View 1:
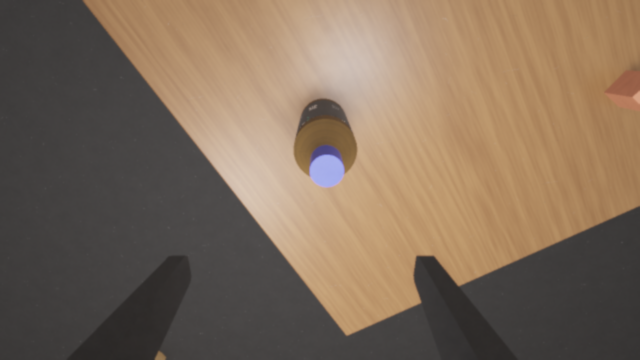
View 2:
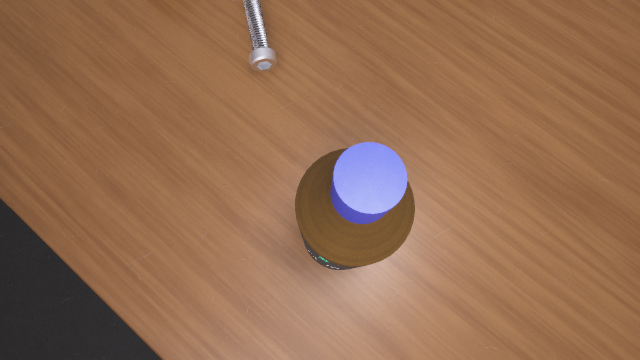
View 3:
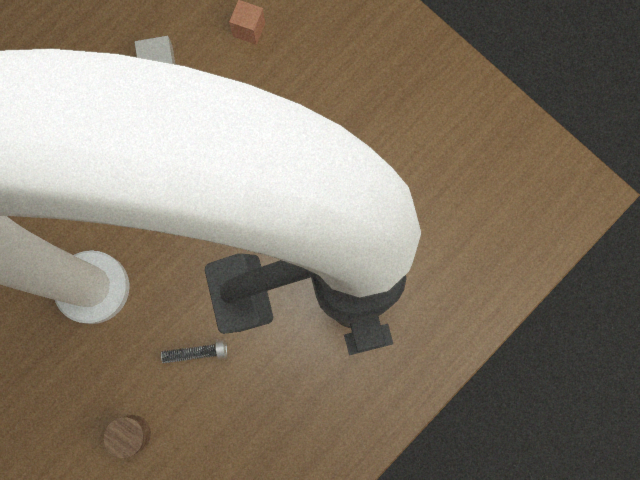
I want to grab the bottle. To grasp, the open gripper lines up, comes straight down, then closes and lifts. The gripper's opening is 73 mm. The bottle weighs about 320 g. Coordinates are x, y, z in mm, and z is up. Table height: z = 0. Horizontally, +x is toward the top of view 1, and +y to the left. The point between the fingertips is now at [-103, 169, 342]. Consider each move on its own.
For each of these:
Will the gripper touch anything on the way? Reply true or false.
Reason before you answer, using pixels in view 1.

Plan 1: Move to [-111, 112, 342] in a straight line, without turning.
Path of the gripper's tip: [302, 266] to [470, 285]
Height above the table: 342 mm to 342 mm
Nothing is in the way.
Answer: false

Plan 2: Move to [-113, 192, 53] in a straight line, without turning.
Path of the gripper's tip: [302, 266] to [293, 116]
Height above the table: 342 mm to 53 mm
After 198 mm, a finger hits the bottle at [335, 139].
Answer: true

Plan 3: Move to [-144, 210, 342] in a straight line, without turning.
Path of the gripper's tip: [302, 266] to [193, 357]
Height above the table: 342 mm to 342 mm
Nothing is in the way.
Answer: false

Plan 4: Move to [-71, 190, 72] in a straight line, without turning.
Path of the gripper's tip: [302, 266] to [292, 80]
Height above the table: 342 mm to 72 mm
Nothing is in the way.
Answer: false
